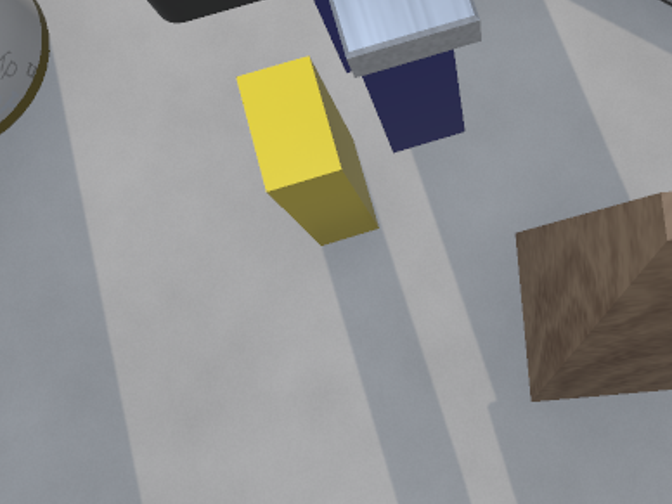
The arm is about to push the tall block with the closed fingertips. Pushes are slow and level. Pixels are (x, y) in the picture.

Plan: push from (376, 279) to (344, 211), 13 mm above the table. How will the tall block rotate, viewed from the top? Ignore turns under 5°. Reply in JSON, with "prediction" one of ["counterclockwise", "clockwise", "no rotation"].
{"prediction": "no rotation"}
